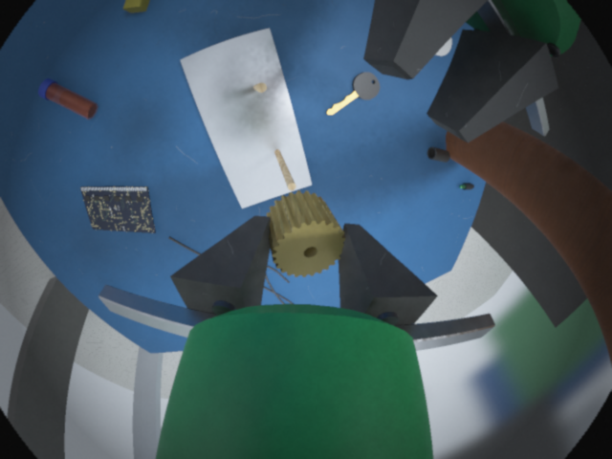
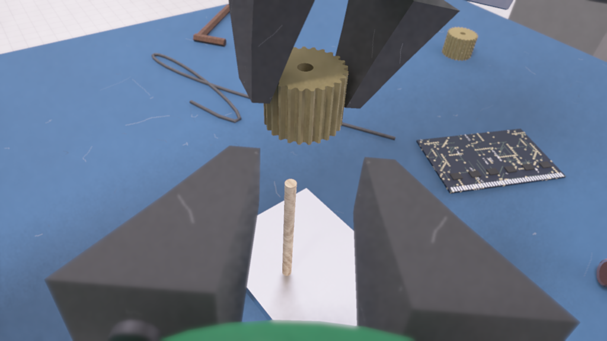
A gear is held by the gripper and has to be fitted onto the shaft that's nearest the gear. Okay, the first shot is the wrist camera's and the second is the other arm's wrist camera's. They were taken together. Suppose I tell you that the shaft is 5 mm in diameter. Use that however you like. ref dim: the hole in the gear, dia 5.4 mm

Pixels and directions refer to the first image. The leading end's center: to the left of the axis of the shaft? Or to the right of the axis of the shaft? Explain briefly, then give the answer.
Leading end at (297, 218), shaft at (291, 186)
Gap along the axis ≈ 32.5 mm
Pushed straight on, it lands at (285, 186)
Its miss has a component of 5.5 px to the left
Scale that way ≈ 1.76 px/mm
Offset = 5.5 / 1.76 = 3.1 mm
=> left
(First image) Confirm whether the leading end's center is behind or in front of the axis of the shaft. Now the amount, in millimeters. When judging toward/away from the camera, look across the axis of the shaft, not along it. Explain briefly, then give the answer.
The first image: leading end at (297, 218), shaft at (291, 186)
The second image: leading end at (303, 119), shaft at (290, 183)
Let g be the gap along the axis, d the offset away from the first image's camera, and s the offset to the right in the first image
s ≈ -3.1 mm
In the first image it looks 14.0 mm out along the axis: 0.48 g + 0.88 d + 0.02 s = 14.0
In the second image it looks 23.4 mm out along the axis: 0.7 g + 0.52 d - 0.49 s = 23.4
Solving: g = 32.6 mm, d = -1.8 mm
=> in front, 1.8 mm
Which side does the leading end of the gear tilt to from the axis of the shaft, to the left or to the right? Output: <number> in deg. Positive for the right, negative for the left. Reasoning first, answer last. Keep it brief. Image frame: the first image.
Leading end at (297, 218)
20 mm back along its center line: (309, 249)
If it were straight, that would be at (308, 249)
The difference has a component of 0.7 px to the right
At about 2.68 px/mm, that's 0.7 / 2.68 = 0.3 mm
Its tail end leans asin(0.3 / 20) = 1° that way, so its leading end points to the left
=> -1
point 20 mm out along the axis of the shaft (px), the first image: (299, 204)
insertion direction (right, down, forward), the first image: [-0.22, -0.60, 0.77]
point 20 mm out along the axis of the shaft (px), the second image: (292, 146)
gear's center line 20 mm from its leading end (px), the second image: (305, 71)
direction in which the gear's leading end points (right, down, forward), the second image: [-0.03, 0.72, 0.69]
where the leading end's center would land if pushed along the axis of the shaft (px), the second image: (299, 182)
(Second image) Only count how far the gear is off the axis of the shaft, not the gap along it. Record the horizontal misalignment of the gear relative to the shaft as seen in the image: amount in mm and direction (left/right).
3.4 mm right
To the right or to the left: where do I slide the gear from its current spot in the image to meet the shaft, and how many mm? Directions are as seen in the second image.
To the left, 3.4 mm
